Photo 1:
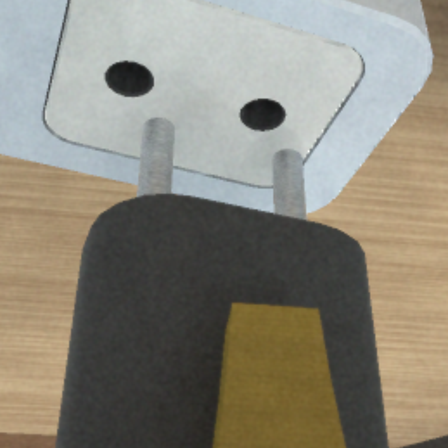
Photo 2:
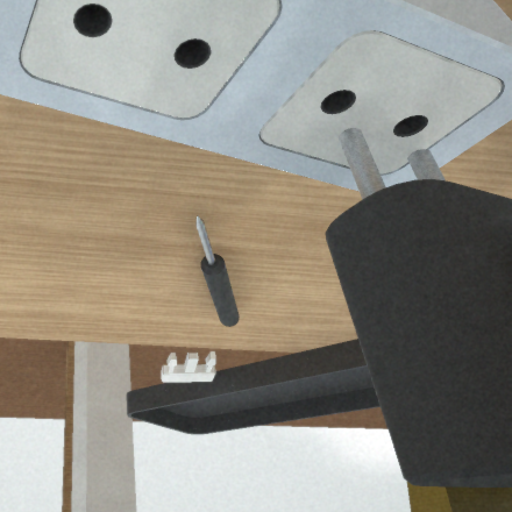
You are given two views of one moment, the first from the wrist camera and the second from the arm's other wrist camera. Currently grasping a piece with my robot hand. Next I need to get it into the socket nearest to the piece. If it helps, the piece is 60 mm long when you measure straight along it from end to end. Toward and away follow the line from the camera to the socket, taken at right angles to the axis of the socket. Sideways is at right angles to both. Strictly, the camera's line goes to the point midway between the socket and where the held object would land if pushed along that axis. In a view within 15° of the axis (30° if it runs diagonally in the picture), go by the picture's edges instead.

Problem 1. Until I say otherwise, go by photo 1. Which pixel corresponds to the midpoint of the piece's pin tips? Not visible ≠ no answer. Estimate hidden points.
[224, 141]
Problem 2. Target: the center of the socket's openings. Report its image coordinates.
[197, 97]
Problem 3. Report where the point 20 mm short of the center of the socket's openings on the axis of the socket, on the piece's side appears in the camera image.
[191, 216]
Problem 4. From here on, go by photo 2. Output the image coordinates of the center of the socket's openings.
[375, 114]
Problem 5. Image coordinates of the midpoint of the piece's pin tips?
[384, 144]
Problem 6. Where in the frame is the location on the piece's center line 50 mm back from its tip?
[503, 400]
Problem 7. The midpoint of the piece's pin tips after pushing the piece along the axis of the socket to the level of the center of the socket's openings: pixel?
[379, 134]
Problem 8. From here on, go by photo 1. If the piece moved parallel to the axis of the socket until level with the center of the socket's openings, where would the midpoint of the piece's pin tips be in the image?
[225, 126]
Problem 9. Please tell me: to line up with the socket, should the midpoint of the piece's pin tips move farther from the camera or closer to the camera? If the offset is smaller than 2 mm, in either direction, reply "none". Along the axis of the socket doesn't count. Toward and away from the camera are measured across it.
closer
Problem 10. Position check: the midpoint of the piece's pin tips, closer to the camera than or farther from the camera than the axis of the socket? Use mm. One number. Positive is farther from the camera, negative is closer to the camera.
+5
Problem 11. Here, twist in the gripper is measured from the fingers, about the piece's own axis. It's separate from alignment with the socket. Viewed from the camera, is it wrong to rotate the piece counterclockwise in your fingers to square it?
No
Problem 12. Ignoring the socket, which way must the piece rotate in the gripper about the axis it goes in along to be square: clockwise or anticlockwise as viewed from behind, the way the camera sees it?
anticlockwise
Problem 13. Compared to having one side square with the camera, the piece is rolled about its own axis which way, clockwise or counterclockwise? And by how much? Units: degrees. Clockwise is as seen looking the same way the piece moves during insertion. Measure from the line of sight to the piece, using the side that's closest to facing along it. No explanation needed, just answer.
clockwise, 19°
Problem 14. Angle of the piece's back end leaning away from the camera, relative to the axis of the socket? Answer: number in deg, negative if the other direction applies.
+2
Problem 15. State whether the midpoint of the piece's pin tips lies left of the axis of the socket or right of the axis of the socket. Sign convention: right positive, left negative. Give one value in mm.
+4
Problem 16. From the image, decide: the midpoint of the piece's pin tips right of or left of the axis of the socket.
right
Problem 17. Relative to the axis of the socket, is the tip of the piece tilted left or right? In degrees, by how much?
left, 1°
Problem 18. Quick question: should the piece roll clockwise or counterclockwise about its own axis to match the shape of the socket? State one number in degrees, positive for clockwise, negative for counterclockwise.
0
